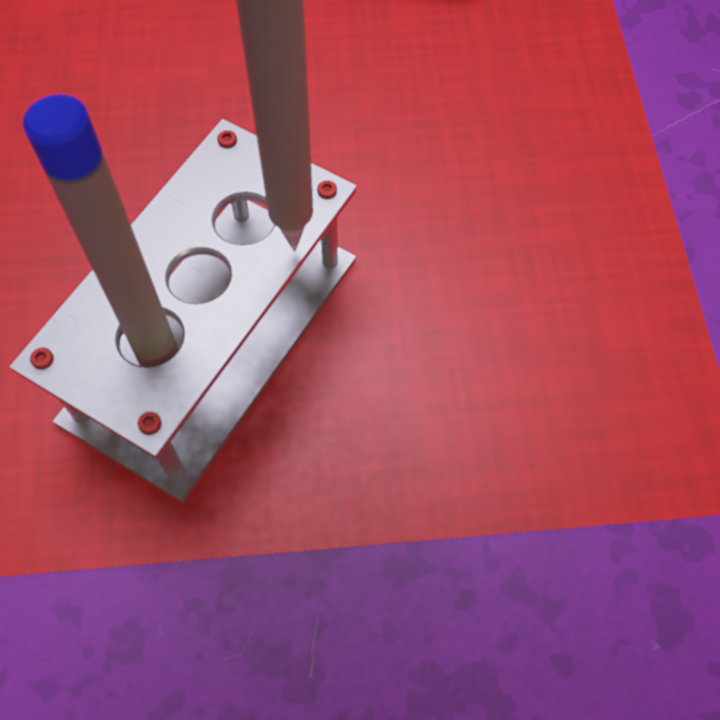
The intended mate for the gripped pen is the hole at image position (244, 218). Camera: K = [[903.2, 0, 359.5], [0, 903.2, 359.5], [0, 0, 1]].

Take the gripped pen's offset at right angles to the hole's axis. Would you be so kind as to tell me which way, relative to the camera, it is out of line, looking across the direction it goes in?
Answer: Toward the camera
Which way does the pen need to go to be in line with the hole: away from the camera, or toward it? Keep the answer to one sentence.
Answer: It needs to go away from the camera.
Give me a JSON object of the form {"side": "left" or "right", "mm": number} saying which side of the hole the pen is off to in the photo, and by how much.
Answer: {"side": "right", "mm": 11.6}
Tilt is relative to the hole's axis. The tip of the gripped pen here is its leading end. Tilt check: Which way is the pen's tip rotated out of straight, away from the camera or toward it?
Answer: The tip is rotated 7.0° away from the camera.
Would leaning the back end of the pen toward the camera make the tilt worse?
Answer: Yes
